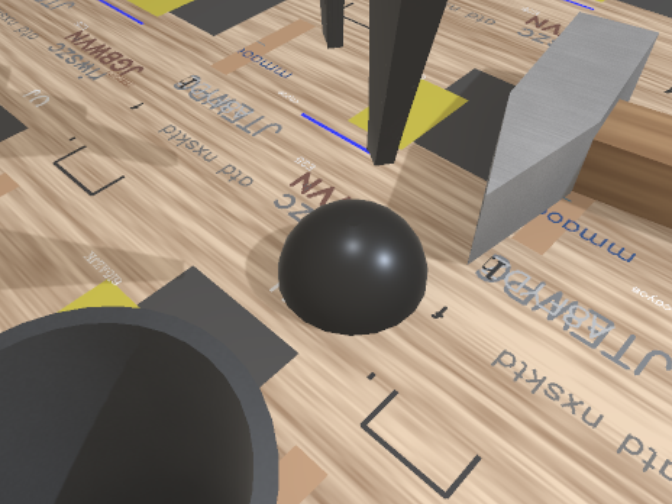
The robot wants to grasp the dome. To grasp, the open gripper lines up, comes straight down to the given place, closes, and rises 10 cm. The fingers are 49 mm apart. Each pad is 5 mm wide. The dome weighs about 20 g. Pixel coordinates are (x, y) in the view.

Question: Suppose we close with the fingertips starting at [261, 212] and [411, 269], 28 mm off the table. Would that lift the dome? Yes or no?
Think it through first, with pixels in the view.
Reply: Way in: clear.
Between the pads: nothing. They close 5 mm short of it.
Answer: No
